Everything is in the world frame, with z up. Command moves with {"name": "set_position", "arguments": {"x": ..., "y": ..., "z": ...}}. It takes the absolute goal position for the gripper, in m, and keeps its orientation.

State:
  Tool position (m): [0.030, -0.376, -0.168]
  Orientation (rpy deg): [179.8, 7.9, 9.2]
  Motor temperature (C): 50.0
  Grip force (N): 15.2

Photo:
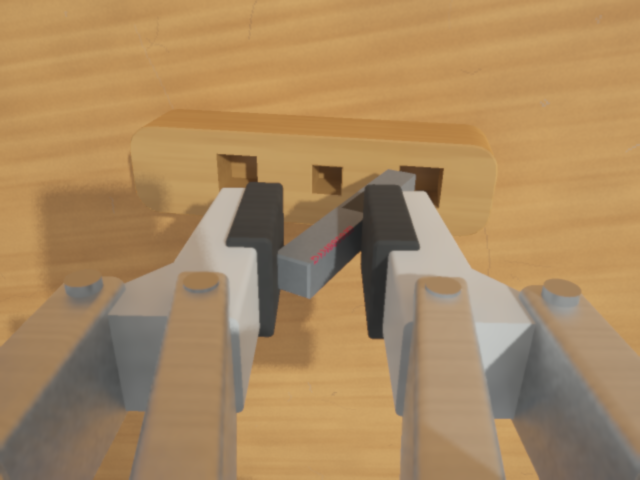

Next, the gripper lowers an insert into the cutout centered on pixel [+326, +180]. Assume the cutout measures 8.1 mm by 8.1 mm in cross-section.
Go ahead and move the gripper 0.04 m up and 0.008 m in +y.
{"name": "set_position", "arguments": {"x": 0.030, "y": -0.368, "z": -0.128}}
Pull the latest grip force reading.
15.2 N
